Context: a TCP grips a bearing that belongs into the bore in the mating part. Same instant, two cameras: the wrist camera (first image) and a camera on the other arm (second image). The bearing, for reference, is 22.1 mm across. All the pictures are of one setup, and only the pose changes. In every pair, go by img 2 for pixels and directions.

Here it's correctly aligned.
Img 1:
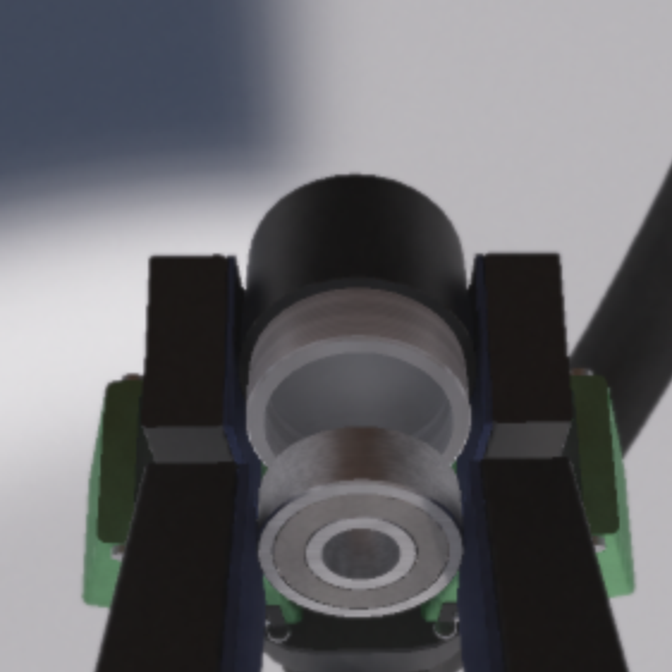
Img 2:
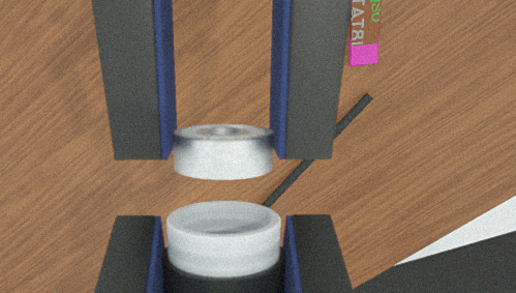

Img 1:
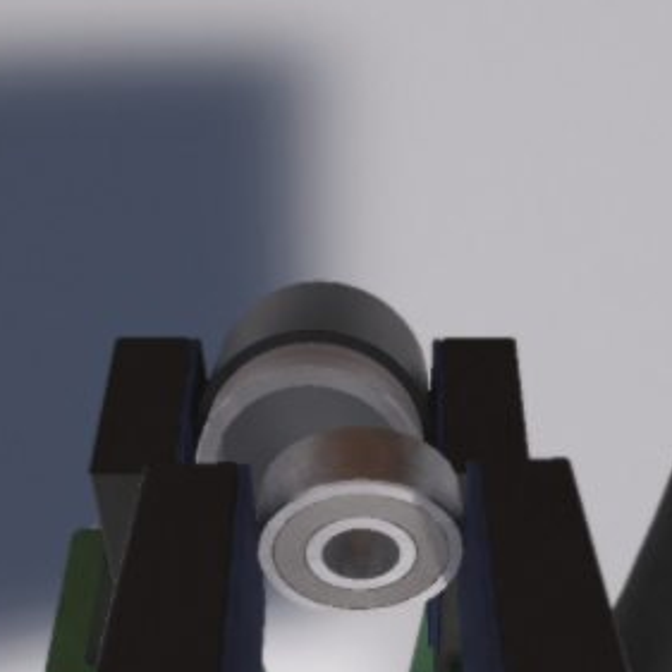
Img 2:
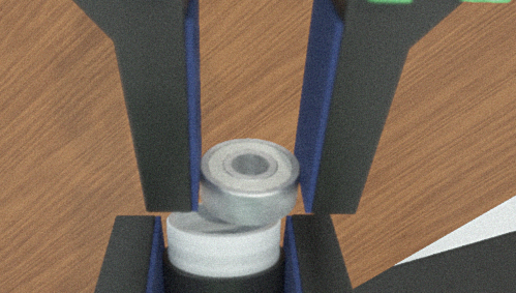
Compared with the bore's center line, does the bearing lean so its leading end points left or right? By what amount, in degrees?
Left, 1.7 deg
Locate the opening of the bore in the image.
[223, 217]
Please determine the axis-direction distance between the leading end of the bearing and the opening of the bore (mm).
5.7 mm
